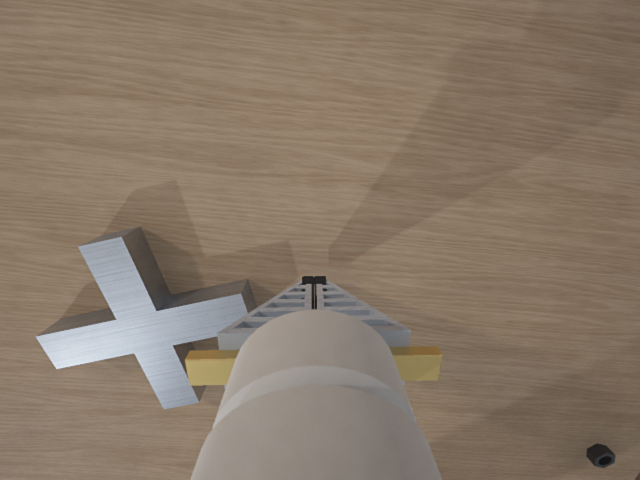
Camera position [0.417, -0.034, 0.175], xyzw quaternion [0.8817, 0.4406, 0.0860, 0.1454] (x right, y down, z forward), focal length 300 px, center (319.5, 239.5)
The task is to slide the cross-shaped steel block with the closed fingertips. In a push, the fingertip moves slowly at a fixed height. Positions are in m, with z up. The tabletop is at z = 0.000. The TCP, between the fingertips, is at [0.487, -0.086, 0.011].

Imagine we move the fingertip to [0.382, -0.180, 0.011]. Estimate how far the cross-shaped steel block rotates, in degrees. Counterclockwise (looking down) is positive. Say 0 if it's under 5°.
31

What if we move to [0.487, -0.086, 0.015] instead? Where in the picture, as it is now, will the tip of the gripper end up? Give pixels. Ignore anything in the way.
[314, 287]

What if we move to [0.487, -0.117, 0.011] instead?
[274, 311]

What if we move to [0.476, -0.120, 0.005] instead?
[262, 296]
